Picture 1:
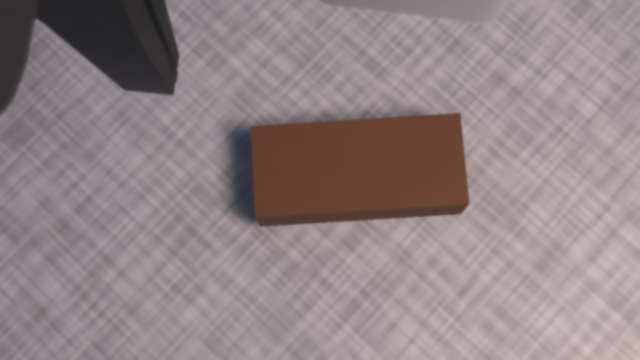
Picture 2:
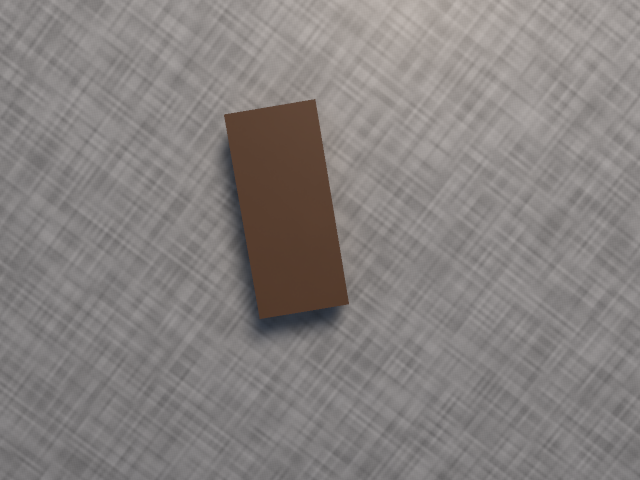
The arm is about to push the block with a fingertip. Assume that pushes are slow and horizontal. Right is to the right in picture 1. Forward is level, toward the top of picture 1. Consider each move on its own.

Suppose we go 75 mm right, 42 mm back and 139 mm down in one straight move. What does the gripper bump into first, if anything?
Nothing

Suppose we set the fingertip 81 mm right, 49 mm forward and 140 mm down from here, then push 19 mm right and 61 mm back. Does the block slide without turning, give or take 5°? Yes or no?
No

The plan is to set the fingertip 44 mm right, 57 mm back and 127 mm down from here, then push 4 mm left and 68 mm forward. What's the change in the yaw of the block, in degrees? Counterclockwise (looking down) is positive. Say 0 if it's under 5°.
-31

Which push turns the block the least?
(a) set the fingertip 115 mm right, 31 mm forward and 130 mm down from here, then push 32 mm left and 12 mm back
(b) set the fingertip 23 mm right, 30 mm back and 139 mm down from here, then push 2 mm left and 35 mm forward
(a)
